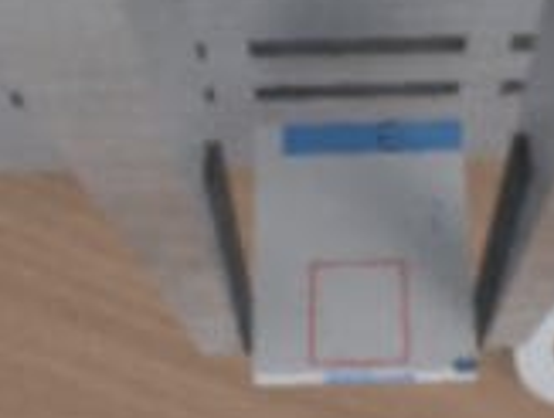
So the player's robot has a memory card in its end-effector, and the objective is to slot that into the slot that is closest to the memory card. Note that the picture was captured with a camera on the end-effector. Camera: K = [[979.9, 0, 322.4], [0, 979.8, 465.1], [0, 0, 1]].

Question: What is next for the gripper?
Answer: It's lined up and straight, so push it straight in.
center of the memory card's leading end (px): (357, 126)
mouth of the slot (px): (357, 90)
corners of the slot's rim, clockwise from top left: (253, 86), (461, 80), (459, 95), (255, 100)
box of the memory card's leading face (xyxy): [255, 118, 461, 135]
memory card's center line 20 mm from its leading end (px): (362, 278)
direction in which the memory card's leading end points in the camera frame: [-0.01, -0.95, 0.30]
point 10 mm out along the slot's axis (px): (358, 163)
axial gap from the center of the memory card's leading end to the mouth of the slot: 5.0 mm
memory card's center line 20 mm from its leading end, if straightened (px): (361, 278)
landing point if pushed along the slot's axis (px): (357, 90)
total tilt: 0°
